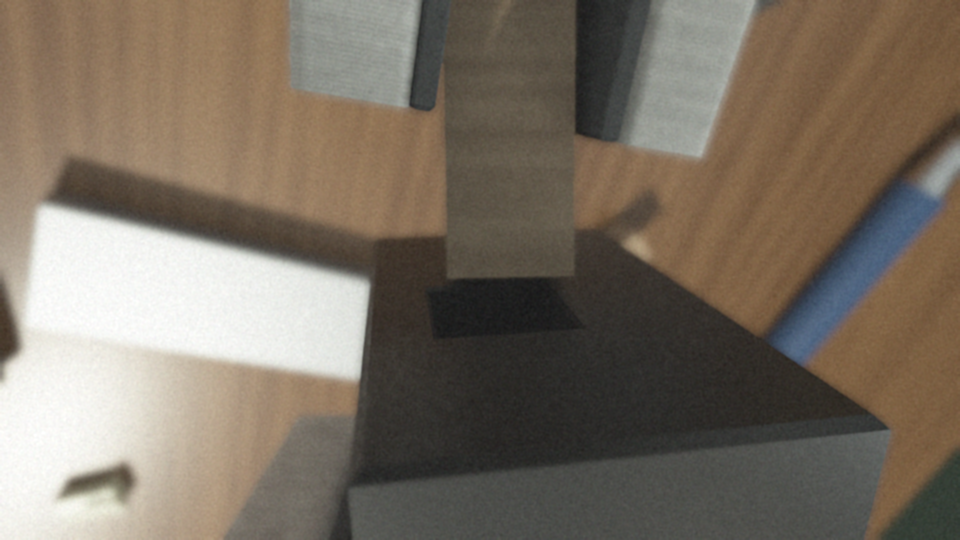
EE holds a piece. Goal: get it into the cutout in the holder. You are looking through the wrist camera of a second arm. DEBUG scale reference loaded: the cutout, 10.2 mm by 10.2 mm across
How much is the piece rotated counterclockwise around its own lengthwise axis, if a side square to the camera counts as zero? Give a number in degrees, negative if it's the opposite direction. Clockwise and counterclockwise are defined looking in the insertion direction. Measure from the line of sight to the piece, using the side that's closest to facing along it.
+5

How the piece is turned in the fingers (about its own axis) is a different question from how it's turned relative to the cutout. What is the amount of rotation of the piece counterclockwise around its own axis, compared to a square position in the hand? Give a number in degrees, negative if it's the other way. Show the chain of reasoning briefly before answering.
Across its tip, its midline runs from [448, 271] to [562, 269]
Square in the fingers, that would run from [449, 272] to [558, 267]
So it's rolled about 13° clockwise
Answer: -13

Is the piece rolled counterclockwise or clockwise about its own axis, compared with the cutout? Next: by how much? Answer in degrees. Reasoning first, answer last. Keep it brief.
Across its tip, its midline runs from [448, 271] to [562, 269]
Matched to the cutout, that would run from [448, 271] to [560, 268]
So it's rolled about 6° clockwise
Answer: Clockwise, 6°

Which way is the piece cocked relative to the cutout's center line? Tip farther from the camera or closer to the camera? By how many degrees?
Closer, 12°

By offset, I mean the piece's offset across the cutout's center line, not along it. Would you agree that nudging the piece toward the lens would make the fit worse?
No

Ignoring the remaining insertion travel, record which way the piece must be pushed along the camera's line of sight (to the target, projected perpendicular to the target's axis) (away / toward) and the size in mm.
Toward, 5.5 mm

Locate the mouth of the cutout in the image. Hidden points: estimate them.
[497, 305]

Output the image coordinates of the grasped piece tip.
[505, 270]

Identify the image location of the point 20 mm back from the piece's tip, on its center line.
[503, 30]

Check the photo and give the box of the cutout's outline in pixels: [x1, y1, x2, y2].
[428, 281, 580, 337]

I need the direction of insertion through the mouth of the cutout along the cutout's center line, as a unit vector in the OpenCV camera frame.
[0.01, 0.95, 0.31]

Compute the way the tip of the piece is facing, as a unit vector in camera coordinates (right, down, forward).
[0.01, 0.99, 0.11]

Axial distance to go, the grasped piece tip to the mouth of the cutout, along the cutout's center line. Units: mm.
1.2 mm

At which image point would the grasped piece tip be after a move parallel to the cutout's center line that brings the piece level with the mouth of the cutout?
[505, 282]

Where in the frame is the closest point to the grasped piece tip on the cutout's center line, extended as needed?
[497, 291]
